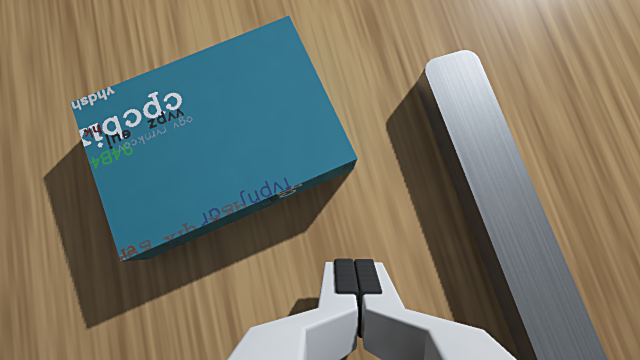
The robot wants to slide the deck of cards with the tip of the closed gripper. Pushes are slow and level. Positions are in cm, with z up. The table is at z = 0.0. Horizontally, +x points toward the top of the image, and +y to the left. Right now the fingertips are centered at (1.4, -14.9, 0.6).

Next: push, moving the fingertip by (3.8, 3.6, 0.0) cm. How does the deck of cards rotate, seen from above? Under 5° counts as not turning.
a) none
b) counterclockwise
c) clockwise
a

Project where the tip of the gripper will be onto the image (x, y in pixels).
(251, 171)

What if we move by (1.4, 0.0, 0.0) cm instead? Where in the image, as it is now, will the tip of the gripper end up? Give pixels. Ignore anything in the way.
(352, 237)
